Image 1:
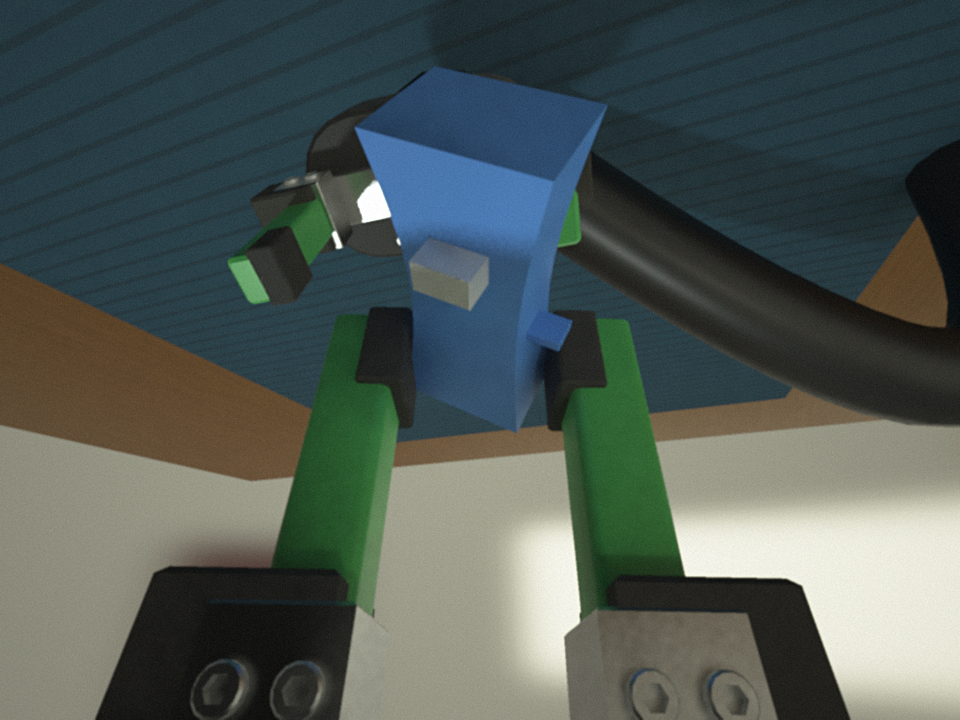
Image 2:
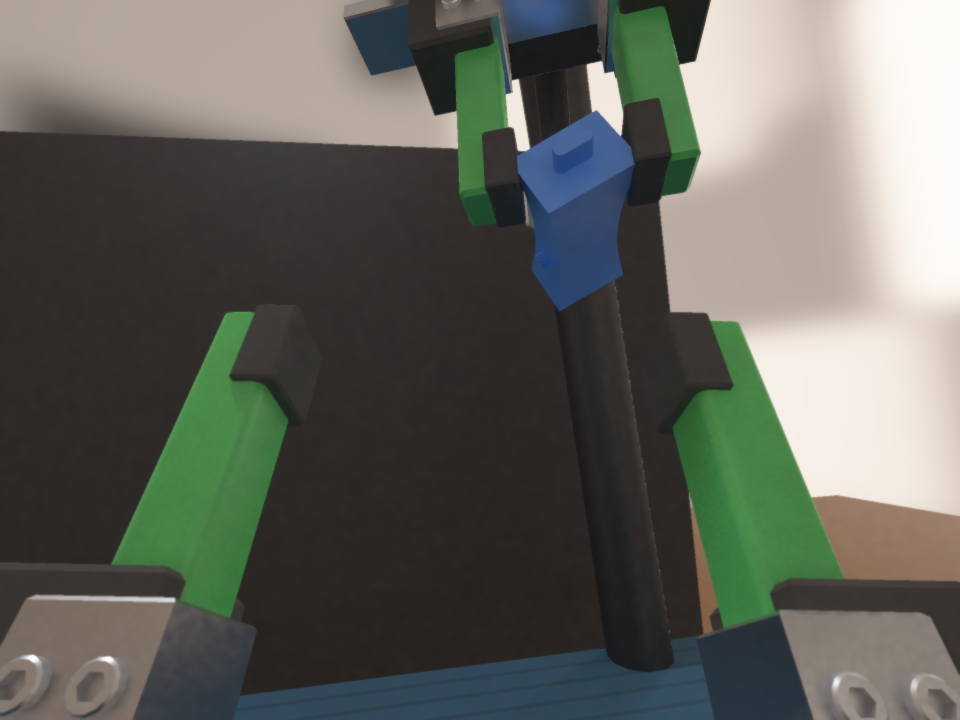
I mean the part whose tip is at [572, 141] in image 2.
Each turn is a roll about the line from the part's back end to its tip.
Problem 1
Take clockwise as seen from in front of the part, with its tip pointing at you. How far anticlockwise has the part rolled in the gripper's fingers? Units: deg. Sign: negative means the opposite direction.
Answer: 25

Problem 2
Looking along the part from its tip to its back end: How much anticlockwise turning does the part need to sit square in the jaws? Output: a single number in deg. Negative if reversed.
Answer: -25

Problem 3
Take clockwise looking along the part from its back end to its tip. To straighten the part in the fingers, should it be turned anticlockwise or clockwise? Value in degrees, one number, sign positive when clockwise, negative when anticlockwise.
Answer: -25
